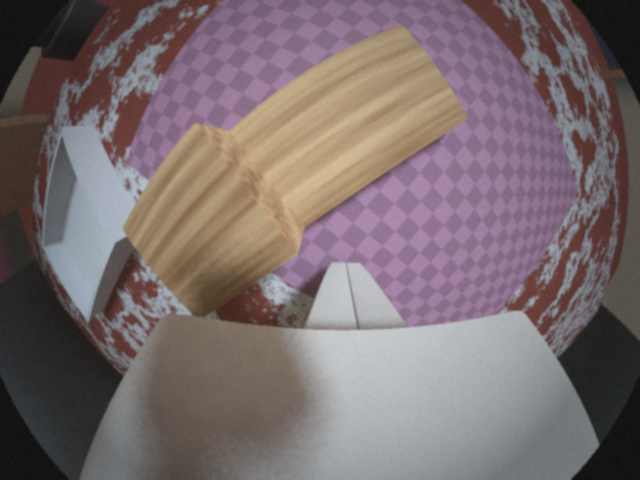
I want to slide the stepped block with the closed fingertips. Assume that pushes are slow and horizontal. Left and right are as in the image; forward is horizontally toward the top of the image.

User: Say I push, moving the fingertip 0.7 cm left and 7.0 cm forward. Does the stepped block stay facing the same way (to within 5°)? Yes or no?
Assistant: No

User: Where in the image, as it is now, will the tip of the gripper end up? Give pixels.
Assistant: [333, 127]

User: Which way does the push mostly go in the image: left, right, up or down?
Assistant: up

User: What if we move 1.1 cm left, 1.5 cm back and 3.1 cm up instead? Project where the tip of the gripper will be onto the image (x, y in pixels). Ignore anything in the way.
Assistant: [320, 345]

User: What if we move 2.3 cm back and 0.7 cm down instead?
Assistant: [341, 304]

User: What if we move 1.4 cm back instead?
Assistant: [342, 299]

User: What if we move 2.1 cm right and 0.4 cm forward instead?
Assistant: [386, 268]
